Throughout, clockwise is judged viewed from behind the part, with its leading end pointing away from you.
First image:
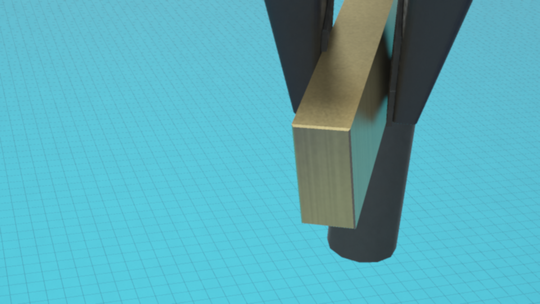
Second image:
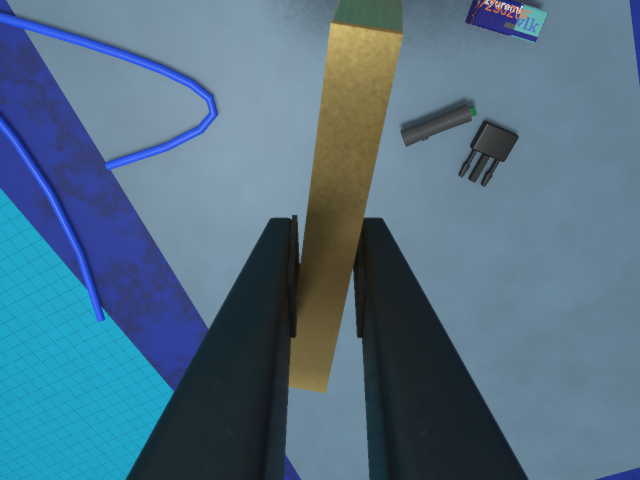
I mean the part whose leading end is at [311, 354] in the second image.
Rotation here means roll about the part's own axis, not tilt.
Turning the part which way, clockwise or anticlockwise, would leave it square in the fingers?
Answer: anticlockwise
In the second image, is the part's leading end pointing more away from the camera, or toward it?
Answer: away
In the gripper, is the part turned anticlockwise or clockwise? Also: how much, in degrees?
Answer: clockwise, 6°
